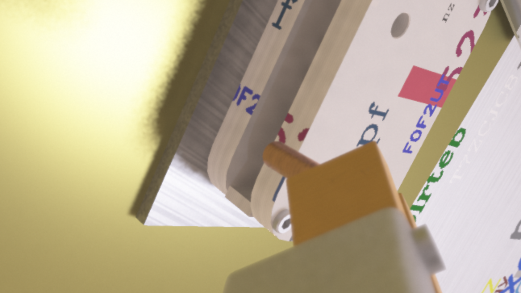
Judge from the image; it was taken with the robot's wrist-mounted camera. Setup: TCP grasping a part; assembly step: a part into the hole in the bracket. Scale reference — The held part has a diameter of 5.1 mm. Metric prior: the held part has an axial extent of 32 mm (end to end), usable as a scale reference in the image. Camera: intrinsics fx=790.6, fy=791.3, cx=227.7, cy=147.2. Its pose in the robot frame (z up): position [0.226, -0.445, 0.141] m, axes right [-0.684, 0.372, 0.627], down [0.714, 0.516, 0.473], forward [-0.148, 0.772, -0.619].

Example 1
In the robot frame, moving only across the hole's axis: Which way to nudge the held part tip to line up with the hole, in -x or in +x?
-x

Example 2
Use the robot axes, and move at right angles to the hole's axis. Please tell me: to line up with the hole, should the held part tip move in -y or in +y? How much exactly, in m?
+y, 0.0125 m

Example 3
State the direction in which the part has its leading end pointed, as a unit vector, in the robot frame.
[-0.03, 0.36, -0.93]

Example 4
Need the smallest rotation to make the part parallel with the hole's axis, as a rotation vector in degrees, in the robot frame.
[-21, -2, 0]

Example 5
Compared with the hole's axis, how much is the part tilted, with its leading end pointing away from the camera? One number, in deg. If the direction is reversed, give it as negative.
+20.7

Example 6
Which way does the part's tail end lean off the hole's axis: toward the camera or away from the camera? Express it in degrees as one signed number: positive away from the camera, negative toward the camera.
-20.7

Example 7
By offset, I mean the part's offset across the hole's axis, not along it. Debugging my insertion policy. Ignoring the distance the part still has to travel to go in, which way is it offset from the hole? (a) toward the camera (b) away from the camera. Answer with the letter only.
a

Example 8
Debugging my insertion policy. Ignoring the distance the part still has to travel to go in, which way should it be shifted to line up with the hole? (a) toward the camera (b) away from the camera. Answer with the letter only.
b

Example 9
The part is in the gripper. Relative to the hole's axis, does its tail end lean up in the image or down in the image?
up
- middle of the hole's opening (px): [400, 25]
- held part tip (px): [275, 154]
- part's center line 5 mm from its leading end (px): [288, 162]
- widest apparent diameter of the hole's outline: 27 px
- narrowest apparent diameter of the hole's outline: 14 px
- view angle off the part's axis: 33.6°
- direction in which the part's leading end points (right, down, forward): [-0.43, -0.28, 0.86]
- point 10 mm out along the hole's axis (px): [438, 44]
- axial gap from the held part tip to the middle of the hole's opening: 0.0083 m
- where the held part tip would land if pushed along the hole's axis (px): [245, 133]
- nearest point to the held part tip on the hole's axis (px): [432, 41]
